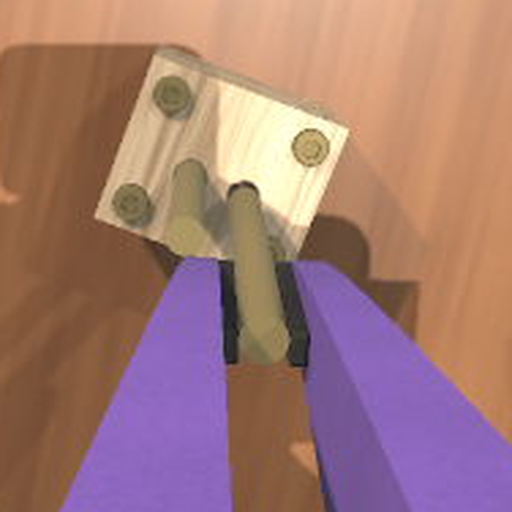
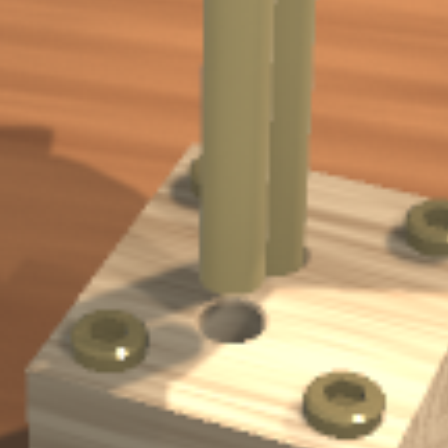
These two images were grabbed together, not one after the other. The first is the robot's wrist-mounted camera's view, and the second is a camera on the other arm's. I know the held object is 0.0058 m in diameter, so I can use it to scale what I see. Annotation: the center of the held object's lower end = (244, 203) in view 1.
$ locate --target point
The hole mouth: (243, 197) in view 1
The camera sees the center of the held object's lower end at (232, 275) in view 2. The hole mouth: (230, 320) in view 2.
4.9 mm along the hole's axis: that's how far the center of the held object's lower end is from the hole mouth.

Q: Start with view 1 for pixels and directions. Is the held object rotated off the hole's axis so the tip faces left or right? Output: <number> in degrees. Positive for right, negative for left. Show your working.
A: Tip at (244, 203)
50 mm back along its center line: (257, 291)
If it were straight, that would be at (259, 291)
The difference has a component of 2.0 px left
At about 7.64 px/mm, that's 2.0 / 7.64 = 0.3 mm
Its back end leans asin(0.3 / 50) = 0° that way
Final answer: 0

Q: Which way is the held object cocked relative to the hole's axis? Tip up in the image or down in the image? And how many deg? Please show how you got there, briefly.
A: Tip at (244, 203)
50 mm back along its center line: (257, 291)
If it were straight, that would be at (259, 291)
The difference has a component of 0.2 px up in the image
At about 7.36 px/mm, that's 0.2 / 7.36 = 0.0 mm
Its back end leans asin(0.0 / 50) = 0° that way
Final answer: 0°

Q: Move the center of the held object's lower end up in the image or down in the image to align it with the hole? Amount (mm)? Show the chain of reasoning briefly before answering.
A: Tip at (244, 203), hole at (243, 197)
Gap along the axis ≈ 4.9 mm
Pushed straight in, it lands at (243, 197)
Its miss has a component of 0.2 px up in the image
Scale that way ≈ 5.25 px/mm
Offset = 0.2 / 5.25 = 0.0 mm
Final answer: 0.0 mm
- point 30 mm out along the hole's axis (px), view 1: (250, 240)
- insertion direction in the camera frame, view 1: [0.03, -0.17, 0.99]
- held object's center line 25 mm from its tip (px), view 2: (238, 27)
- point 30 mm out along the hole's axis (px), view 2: (237, 27)
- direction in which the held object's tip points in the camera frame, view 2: [0.04, 0.82, 0.57]
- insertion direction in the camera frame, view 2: [0.04, 0.82, 0.57]
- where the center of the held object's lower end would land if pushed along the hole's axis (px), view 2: (231, 319)
